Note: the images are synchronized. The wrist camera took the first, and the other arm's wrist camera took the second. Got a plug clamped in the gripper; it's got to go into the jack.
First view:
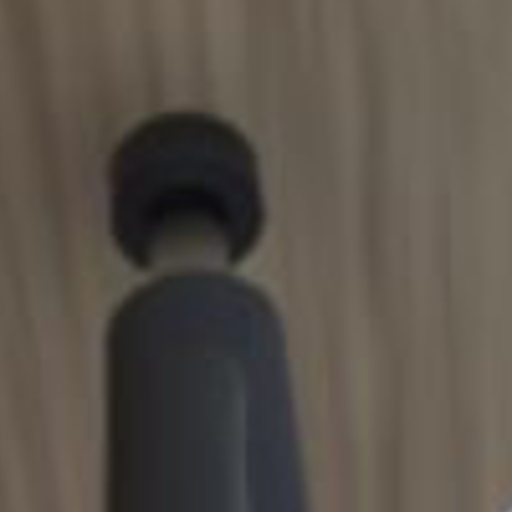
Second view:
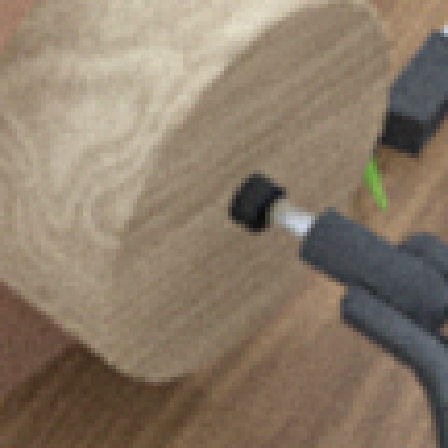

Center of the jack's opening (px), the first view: (187, 218)
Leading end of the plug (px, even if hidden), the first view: (187, 235)
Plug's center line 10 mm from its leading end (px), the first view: (194, 329)
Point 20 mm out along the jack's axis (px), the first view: (202, 410)
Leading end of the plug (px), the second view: (272, 208)
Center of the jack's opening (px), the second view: (267, 210)
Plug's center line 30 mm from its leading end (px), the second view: (398, 282)
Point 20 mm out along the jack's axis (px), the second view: (347, 261)
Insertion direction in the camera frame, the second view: [-0.72, -0.52, 0.45]
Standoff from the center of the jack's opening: 0.2 mm
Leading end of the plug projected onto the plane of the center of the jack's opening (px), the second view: (271, 207)
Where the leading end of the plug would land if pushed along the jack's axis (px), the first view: (187, 233)
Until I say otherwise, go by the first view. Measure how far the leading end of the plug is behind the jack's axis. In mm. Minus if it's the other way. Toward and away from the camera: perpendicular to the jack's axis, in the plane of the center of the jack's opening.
1.3
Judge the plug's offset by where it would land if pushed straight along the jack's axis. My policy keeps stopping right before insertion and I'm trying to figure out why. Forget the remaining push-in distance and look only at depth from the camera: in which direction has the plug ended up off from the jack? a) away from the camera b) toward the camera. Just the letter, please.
a
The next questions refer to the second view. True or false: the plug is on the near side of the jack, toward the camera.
False
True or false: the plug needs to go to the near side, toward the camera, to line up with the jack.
True
